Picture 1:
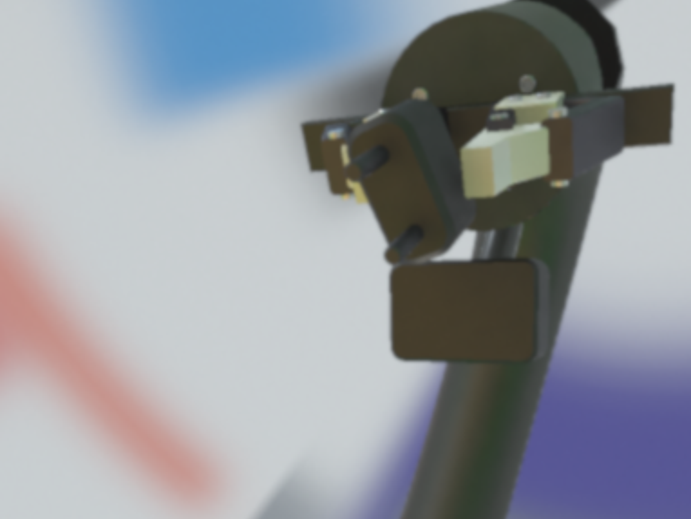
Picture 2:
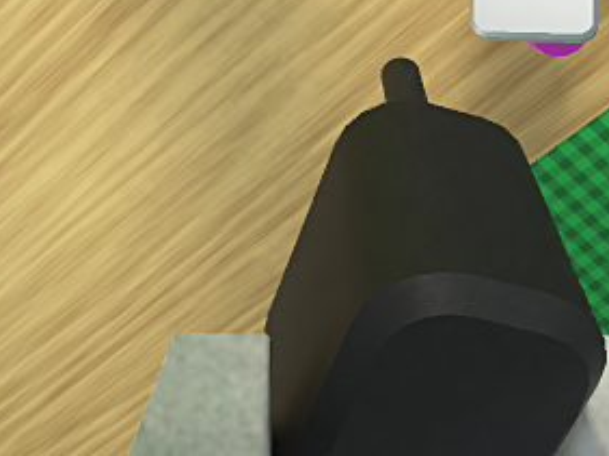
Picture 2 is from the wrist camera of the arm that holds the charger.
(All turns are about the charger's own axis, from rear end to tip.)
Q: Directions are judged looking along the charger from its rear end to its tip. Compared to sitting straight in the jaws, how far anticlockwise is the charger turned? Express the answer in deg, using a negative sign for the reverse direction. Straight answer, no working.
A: -17
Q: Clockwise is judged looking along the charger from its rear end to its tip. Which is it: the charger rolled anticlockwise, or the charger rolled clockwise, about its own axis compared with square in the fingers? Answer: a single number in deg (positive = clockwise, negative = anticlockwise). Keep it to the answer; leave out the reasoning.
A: 17
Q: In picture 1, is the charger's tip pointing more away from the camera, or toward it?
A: toward
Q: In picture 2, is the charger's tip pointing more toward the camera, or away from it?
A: away
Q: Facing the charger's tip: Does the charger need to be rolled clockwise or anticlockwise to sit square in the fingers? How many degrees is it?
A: clockwise, 17 deg
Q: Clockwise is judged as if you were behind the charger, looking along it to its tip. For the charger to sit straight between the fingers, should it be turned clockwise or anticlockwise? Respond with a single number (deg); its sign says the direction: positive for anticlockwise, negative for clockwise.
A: 17
